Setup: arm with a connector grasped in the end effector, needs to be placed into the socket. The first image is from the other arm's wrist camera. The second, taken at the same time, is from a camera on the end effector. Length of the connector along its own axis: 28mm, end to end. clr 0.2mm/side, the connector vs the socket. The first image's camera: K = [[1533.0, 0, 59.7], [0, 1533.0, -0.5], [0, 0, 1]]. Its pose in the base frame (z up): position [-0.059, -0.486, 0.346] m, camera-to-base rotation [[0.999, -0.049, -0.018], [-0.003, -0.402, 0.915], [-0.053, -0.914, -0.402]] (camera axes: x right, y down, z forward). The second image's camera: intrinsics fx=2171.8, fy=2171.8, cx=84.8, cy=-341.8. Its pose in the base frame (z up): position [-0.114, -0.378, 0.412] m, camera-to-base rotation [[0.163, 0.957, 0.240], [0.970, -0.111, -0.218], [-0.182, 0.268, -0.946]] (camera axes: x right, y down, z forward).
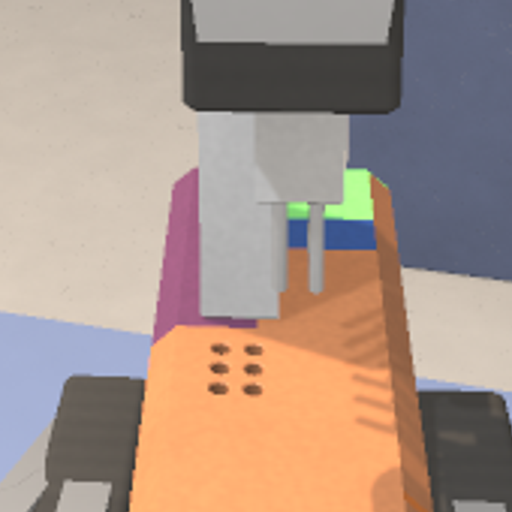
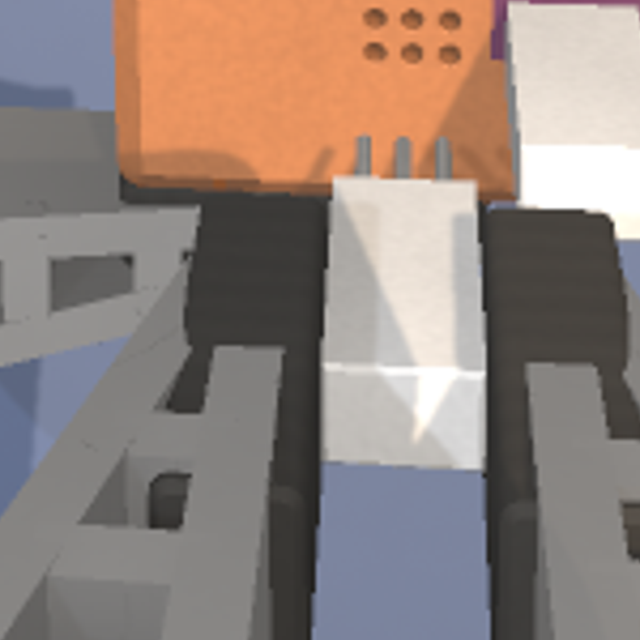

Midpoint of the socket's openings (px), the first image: (237, 367)
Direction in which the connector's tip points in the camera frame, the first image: [0.05, 0.93, 0.36]
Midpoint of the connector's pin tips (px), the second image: (403, 160)
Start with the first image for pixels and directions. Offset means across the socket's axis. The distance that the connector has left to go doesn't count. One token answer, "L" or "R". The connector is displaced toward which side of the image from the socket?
R
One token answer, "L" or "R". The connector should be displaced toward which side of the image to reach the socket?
L
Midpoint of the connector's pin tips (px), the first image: (297, 270)
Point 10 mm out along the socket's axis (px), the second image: (412, 105)
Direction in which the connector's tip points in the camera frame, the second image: [0.14, -0.27, 0.95]
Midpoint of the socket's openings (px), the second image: (412, 38)
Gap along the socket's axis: 9 mm
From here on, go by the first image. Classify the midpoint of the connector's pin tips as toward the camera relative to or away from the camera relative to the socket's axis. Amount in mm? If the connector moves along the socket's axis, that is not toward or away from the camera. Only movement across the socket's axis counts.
Toward, 1 mm
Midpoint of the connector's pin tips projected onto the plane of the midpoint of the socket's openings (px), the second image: (403, 96)
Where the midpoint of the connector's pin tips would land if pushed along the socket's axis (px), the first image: (296, 374)
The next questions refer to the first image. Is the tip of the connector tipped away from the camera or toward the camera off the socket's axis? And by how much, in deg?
0°
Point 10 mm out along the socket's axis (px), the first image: (236, 253)
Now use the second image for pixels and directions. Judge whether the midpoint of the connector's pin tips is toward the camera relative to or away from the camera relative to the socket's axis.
Away
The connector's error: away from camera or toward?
Away from the camera.
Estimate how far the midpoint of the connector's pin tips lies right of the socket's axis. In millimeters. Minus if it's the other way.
-1
